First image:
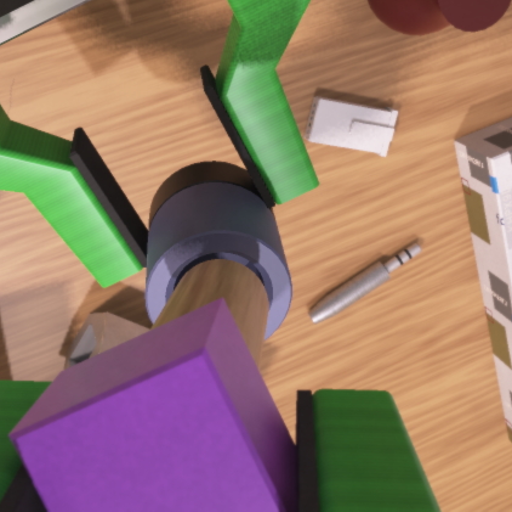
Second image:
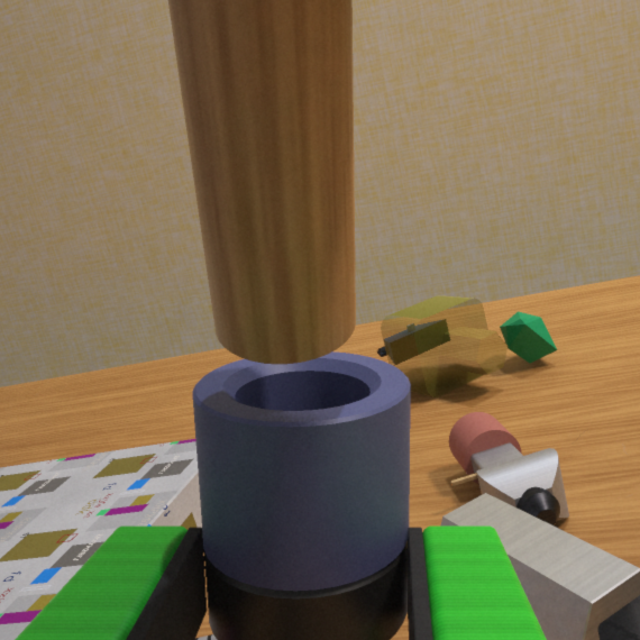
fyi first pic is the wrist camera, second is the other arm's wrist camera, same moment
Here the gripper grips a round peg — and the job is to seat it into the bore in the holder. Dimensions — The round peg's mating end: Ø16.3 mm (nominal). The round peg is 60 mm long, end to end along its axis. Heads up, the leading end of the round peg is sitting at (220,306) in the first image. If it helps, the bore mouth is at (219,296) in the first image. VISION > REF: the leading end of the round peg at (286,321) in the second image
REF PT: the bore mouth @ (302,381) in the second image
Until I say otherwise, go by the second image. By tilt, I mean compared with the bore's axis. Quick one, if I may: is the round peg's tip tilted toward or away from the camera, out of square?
Away
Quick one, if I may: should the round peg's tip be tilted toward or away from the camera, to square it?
Toward
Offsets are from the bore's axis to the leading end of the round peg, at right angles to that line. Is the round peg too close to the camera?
Yes.
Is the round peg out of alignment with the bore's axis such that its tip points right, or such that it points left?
Right
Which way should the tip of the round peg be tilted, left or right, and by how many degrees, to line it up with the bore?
Left, 1.7 degrees
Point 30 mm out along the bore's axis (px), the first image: (231,409)
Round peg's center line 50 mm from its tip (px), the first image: (171,441)
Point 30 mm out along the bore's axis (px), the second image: (295,131)
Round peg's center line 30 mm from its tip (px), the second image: (265,56)
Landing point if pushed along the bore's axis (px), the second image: (288,391)
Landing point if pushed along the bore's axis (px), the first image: (217,279)
